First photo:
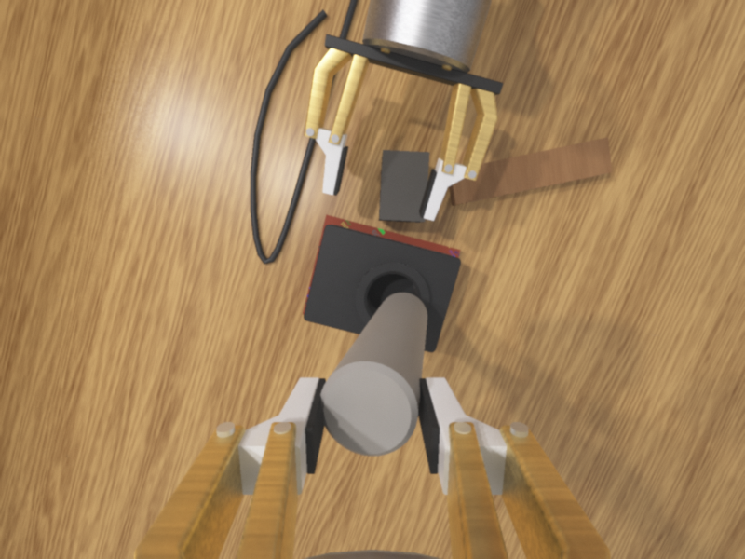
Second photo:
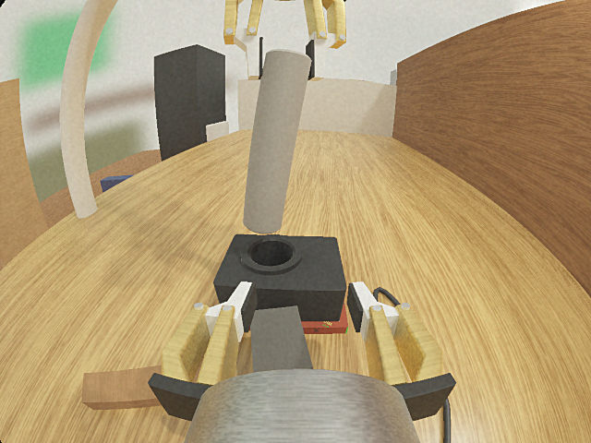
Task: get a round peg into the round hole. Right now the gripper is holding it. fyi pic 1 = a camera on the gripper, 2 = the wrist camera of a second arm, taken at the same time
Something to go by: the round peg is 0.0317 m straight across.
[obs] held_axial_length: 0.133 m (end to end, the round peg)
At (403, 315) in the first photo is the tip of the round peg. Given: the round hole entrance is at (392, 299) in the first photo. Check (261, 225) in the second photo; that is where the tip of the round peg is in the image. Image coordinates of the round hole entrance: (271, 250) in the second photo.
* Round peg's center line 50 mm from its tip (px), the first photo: (395, 337)
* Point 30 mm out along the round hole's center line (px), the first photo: (395, 308)
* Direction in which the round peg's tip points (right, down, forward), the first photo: [0.17, -0.13, 0.98]
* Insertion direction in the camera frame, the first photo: [0.00, -0.13, 0.99]
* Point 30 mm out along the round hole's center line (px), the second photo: (269, 219)
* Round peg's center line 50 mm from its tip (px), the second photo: (269, 165)
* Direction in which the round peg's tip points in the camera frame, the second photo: [-0.18, 0.88, 0.45]
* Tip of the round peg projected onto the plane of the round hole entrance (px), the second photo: (263, 247)
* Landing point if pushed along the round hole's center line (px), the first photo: (400, 308)
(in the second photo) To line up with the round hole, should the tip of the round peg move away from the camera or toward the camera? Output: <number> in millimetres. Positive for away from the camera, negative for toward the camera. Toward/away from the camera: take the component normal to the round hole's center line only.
-6.2
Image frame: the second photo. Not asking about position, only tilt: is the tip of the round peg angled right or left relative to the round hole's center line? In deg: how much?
Left, 9 degrees
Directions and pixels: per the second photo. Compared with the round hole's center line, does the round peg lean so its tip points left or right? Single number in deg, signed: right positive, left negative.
-9
